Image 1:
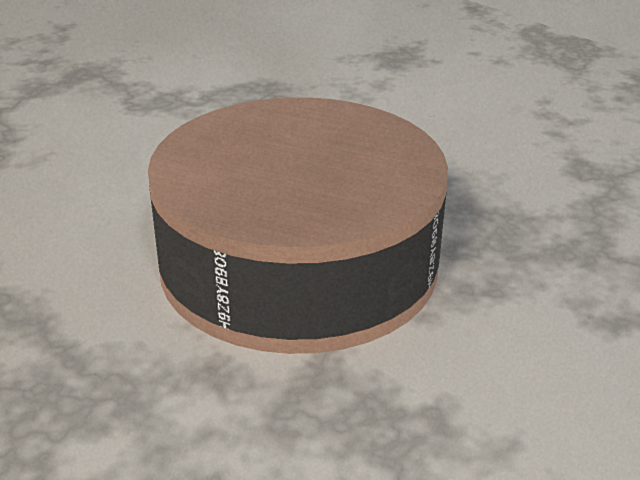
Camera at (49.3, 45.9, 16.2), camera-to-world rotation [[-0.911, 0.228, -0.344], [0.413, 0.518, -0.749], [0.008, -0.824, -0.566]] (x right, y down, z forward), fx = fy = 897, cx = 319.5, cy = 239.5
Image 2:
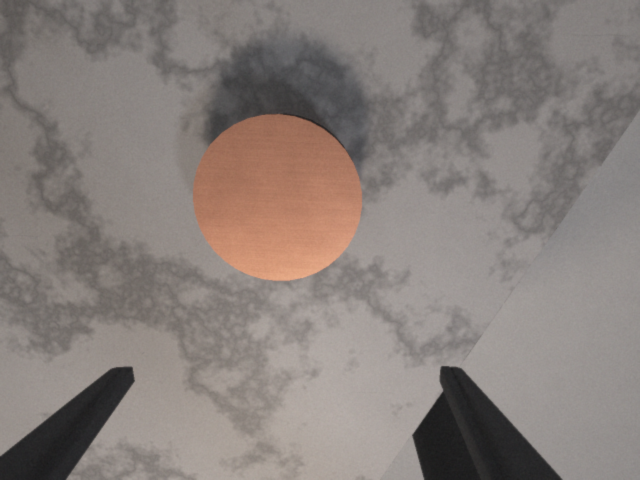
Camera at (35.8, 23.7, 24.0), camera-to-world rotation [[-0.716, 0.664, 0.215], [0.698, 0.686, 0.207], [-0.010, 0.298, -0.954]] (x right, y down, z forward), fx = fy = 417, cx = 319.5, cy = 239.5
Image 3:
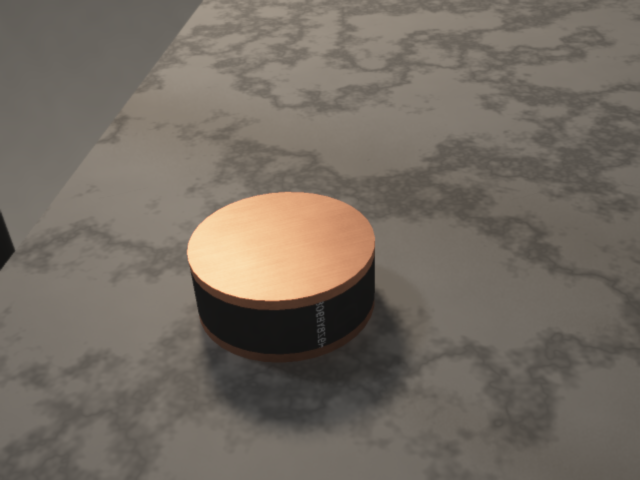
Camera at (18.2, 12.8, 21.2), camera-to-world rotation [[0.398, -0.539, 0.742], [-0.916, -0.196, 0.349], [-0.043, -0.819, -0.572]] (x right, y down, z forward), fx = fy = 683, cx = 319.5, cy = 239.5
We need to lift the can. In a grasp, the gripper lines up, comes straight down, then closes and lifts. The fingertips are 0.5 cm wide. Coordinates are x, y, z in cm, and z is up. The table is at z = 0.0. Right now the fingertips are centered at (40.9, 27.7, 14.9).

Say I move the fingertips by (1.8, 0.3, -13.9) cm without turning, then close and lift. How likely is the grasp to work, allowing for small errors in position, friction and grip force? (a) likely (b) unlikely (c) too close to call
b

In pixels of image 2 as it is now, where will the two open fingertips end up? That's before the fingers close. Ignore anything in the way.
(222, 252) and (356, 251)

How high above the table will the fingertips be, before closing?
0.9 cm

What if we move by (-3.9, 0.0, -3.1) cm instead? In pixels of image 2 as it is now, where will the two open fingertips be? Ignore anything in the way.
(256, 237) and (511, 236)

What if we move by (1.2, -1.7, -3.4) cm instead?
(115, 301) and (349, 300)

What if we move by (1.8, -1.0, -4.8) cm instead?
(140, 306) and (350, 305)
